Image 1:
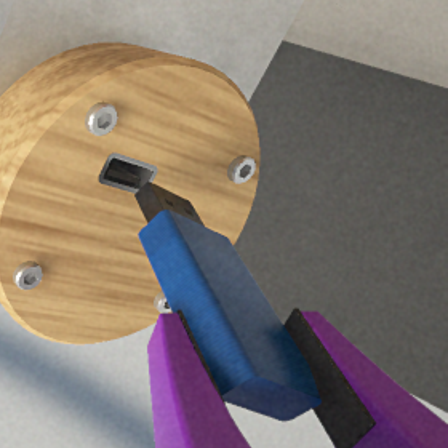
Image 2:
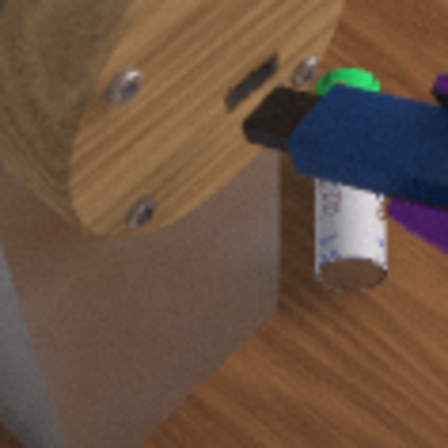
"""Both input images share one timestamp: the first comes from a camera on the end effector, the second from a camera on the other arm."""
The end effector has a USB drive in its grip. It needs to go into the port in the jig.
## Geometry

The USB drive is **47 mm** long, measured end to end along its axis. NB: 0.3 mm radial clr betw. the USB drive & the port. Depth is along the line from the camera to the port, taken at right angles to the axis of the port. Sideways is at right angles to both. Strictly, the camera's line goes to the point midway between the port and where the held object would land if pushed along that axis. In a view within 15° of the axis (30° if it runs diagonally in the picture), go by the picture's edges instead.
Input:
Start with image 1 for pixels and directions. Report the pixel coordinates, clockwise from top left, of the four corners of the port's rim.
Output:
[112, 157], [154, 170], [143, 190], [101, 178]
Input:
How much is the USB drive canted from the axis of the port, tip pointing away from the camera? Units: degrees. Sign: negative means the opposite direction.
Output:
8
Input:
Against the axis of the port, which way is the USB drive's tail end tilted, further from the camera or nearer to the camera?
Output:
Nearer
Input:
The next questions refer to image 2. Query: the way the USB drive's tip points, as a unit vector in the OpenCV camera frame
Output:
[-0.83, -0.18, 0.52]
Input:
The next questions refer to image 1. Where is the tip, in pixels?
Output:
[162, 198]
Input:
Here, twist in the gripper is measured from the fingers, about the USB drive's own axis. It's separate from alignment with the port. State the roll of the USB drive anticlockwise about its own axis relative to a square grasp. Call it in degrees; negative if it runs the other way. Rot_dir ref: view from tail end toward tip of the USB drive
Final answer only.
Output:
-29
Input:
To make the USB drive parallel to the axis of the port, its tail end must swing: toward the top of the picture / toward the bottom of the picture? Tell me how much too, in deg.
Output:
21° up
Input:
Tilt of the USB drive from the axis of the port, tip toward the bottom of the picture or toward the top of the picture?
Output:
Up
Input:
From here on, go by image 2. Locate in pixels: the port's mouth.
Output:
[252, 81]
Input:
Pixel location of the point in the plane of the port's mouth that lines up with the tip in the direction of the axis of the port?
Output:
[233, 92]
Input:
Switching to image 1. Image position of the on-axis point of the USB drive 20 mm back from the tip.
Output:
[198, 265]
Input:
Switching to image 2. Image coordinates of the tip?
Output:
[260, 112]
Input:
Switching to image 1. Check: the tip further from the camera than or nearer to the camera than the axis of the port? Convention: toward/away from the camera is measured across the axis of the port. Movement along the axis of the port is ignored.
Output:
Further
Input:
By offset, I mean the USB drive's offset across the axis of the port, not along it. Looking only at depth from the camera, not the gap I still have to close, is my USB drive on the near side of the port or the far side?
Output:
It's on the far side.
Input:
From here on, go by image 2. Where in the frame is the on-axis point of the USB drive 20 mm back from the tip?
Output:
[353, 136]
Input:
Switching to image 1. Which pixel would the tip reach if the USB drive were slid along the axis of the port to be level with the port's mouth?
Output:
[141, 185]
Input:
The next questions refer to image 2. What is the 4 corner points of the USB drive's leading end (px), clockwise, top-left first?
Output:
[276, 83], [281, 102], [245, 142], [239, 123]
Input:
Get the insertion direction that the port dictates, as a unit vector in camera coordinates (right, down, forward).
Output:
[-0.75, -0.54, 0.39]
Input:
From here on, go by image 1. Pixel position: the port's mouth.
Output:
[128, 174]
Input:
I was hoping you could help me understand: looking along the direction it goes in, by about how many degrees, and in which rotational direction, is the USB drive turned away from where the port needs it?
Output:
4° clockwise
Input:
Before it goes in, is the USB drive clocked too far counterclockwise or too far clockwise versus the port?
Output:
clockwise
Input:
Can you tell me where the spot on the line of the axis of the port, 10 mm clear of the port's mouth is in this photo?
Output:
[158, 192]
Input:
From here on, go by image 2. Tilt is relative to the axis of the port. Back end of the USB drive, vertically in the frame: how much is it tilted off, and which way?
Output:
19°, up
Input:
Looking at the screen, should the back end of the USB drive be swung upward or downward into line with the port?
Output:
downward
